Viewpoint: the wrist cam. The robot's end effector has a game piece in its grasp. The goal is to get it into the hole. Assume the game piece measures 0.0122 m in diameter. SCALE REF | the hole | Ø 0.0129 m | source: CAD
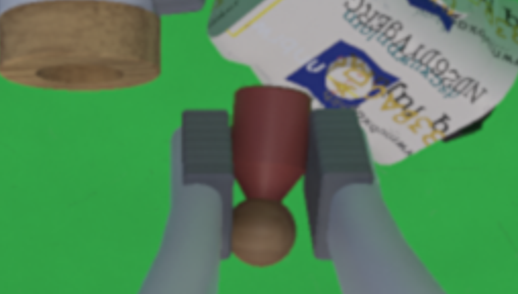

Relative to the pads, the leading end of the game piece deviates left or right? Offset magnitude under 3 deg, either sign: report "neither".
right
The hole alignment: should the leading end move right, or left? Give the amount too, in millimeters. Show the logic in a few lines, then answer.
Leading end at [273, 93], hole at [79, 74]
Gap along the axis ≈ 0.7 mm
Pushed straight in, it lands at [273, 88]
Its miss has a component of 193.4 px right
Scale that way ≈ 6.65 px/mm
Offset = 193.4 / 6.65 = 29.1 mm
So: 29.1 mm left
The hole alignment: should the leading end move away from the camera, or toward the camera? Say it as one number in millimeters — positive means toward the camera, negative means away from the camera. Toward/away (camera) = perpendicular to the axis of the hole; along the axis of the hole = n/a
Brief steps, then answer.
Leading end at [273, 93], hole at [79, 74]
Gap along the axis ≈ 0.7 mm
Pushed straight in, it lands at [273, 88]
Its miss has a component of 15.7 px away from the camera
Scale that way ≈ 1.42 px/mm
Offset = 15.7 / 1.42 = 11.1 mm
So: 11.1
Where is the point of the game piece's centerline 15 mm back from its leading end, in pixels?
[264, 188]
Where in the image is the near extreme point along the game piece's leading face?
[276, 85]
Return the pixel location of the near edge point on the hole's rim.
[75, 64]
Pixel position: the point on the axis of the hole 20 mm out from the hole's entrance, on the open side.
[78, 211]
